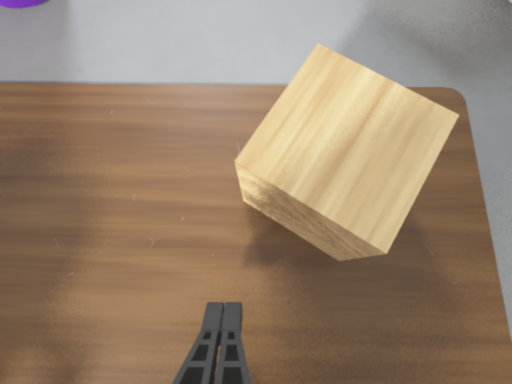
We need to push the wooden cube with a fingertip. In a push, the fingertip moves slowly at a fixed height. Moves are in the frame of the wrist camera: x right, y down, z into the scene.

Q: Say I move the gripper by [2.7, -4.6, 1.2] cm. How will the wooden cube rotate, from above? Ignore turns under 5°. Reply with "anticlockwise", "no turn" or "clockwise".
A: clockwise

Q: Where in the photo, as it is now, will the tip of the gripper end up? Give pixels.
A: [291, 191]

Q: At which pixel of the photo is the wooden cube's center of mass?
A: [329, 166]
